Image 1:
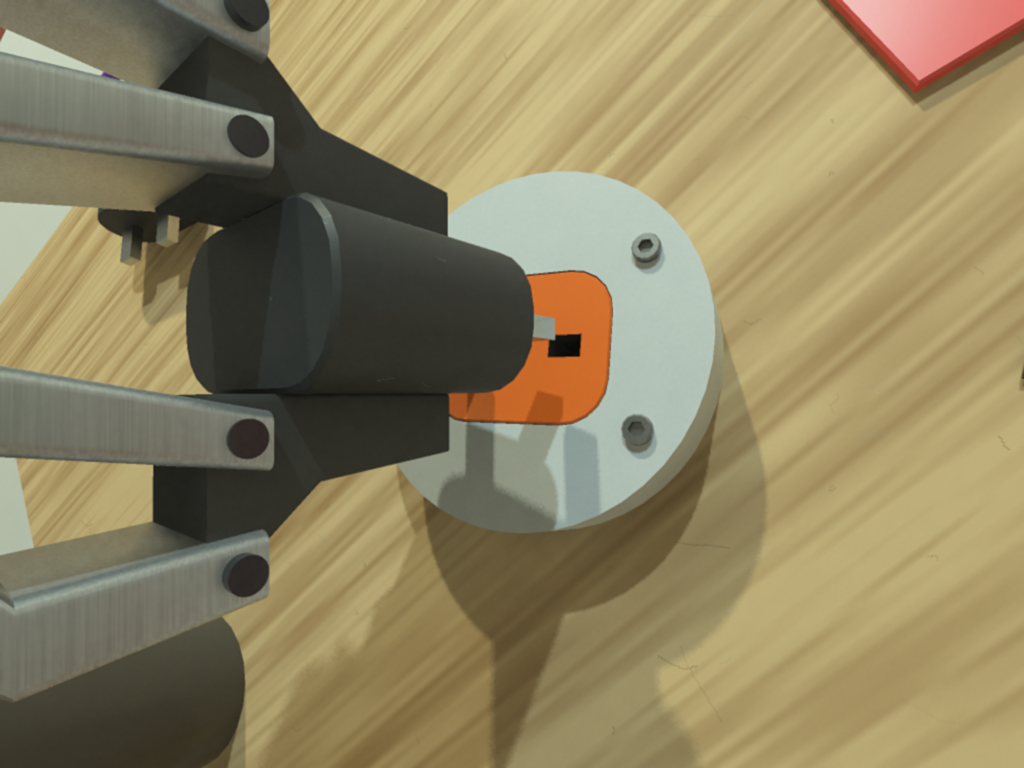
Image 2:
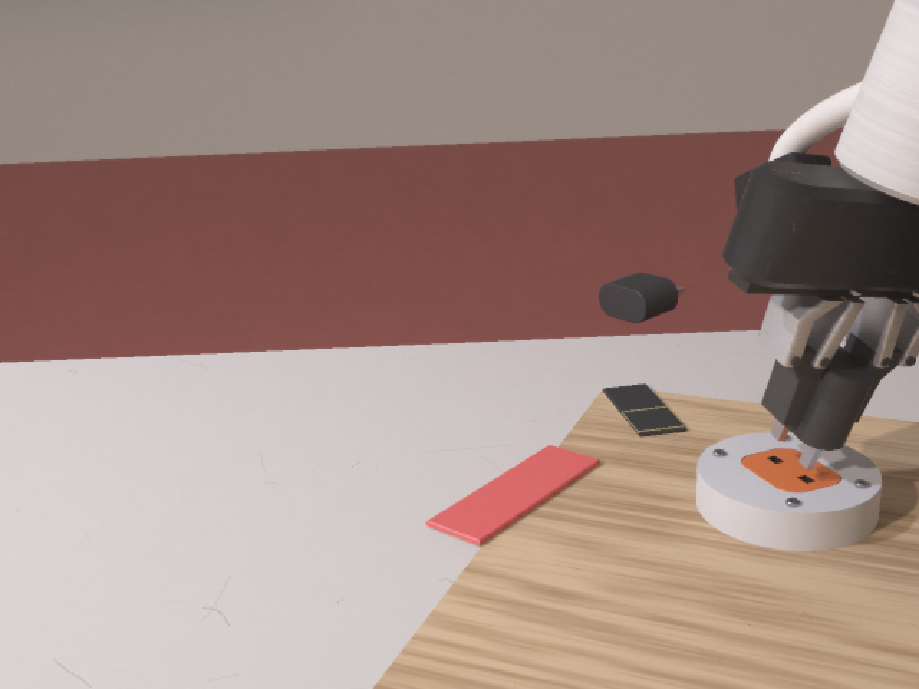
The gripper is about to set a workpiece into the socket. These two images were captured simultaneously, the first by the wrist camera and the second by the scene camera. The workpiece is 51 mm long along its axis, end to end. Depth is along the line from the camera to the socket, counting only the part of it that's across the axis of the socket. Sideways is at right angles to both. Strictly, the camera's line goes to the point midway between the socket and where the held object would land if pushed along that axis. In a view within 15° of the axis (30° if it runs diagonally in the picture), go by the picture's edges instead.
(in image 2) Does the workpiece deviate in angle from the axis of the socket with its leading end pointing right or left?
left
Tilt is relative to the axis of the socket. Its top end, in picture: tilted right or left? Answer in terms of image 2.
right
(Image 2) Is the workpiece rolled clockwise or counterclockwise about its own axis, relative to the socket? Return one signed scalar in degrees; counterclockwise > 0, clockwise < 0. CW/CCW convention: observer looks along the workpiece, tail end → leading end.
0
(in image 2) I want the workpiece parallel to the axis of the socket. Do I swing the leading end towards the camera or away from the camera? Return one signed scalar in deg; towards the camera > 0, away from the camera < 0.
+3
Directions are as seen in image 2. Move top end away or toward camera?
away
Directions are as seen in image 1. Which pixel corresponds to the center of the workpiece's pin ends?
[499, 335]
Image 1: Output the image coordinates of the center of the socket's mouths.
[517, 347]
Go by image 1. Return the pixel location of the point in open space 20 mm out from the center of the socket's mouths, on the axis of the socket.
[471, 318]
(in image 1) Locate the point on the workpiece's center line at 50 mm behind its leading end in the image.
[252, 304]
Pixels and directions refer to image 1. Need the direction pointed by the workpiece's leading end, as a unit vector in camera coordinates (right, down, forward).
[0.63, 0.01, 0.77]
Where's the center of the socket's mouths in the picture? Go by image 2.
[790, 469]
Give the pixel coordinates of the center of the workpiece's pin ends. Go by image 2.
[791, 451]
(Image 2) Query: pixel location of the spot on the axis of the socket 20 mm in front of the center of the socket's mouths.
[793, 429]
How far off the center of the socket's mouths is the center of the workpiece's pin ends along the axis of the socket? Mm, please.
8.9 mm
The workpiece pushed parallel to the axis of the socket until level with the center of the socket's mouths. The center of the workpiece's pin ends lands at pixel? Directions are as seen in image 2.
[790, 469]
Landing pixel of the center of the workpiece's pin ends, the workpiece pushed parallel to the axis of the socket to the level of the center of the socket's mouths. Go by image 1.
[517, 346]
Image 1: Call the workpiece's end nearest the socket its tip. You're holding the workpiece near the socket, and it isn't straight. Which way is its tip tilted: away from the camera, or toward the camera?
toward
